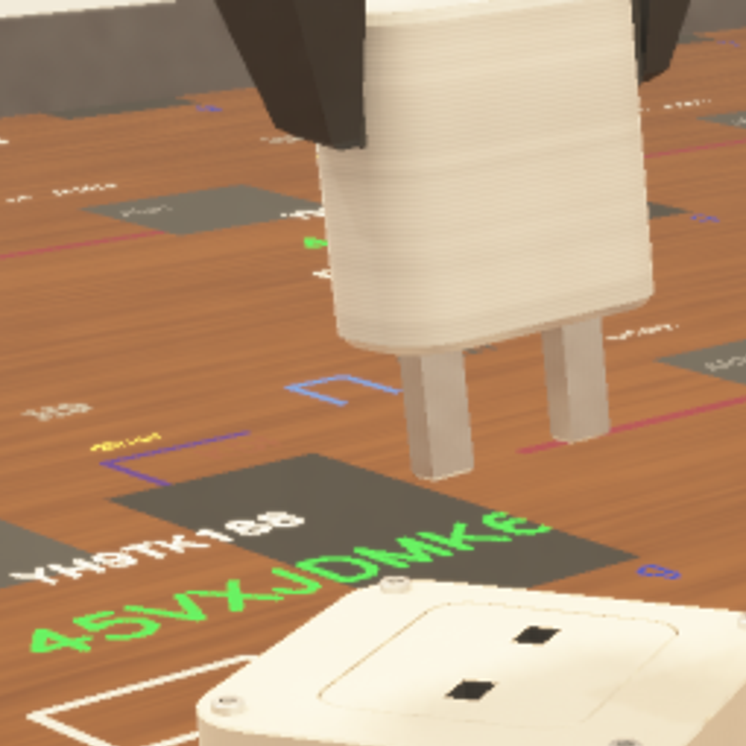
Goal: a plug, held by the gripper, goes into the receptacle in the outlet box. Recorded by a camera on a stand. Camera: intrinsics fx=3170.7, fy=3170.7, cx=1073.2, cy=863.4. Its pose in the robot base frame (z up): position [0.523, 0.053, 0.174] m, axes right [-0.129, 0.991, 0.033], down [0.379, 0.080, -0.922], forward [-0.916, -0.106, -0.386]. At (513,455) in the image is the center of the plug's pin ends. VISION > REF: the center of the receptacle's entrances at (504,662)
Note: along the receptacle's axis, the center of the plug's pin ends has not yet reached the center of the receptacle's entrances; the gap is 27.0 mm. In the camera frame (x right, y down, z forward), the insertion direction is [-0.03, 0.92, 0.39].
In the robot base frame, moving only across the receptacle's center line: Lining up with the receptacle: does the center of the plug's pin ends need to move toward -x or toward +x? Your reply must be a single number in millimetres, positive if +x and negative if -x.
-0.1
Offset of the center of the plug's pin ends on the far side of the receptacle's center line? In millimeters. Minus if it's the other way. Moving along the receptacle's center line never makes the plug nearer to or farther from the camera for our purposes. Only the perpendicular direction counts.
-0.7
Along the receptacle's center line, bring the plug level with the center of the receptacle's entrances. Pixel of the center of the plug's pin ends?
(521,663)
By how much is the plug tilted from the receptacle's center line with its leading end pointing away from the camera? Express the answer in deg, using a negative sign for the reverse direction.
-2
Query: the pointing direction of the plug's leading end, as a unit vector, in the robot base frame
[0.01, 0.07, -1.00]
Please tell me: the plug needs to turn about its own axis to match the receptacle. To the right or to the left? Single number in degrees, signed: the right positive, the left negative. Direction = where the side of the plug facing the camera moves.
28
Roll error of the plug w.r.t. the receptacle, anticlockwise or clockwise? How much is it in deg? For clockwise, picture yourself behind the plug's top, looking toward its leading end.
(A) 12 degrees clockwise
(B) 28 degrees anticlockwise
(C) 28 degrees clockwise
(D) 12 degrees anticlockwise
C
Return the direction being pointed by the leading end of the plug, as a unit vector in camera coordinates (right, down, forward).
[0.03, 0.93, 0.36]
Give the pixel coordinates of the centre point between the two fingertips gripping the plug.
(480,108)
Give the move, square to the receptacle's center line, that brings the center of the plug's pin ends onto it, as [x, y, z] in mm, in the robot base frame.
[-0.1, -2.2, 0.0]
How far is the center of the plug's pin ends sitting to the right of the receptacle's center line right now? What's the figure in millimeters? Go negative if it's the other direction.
2.1
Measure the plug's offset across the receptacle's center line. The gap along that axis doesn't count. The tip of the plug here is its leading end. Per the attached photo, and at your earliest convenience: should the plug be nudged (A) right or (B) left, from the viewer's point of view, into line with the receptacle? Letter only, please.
B
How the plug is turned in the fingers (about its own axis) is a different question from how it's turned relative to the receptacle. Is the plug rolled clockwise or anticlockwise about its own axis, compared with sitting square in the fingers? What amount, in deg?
0 degrees
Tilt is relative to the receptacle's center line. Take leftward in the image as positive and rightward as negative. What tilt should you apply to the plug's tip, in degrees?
3°
